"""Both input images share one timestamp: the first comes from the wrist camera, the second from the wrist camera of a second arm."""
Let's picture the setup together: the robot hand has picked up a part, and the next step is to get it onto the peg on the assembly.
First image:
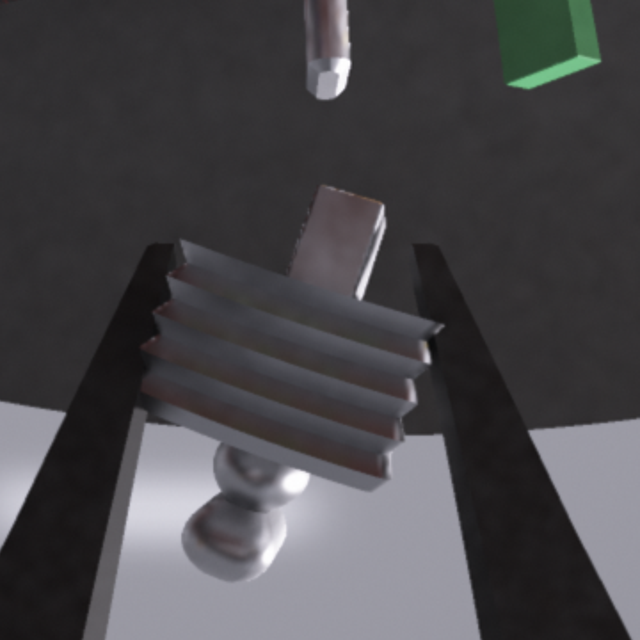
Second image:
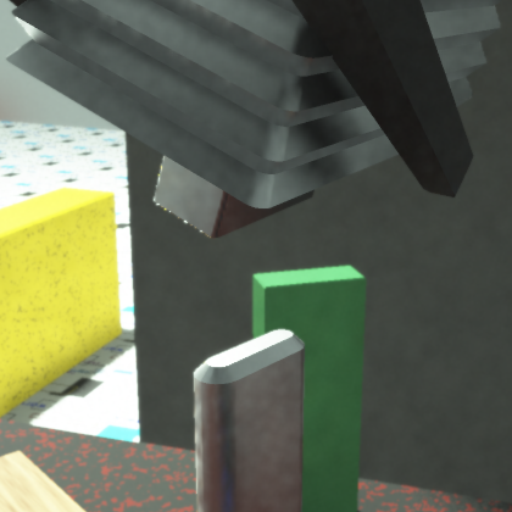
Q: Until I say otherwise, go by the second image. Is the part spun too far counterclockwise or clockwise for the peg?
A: Counterclockwise
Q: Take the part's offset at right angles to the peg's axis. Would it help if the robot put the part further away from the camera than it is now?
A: No
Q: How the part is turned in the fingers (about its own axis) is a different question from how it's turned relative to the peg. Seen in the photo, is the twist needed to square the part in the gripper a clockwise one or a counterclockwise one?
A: It's a clockwise twist.
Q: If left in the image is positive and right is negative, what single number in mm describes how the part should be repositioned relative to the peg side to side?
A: -1.9 mm
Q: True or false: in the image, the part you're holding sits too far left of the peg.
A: True
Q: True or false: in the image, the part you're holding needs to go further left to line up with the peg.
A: False
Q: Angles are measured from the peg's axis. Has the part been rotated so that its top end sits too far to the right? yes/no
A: yes
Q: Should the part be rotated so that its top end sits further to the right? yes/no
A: no
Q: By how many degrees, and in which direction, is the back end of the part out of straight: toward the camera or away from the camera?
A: 15°, toward the camera
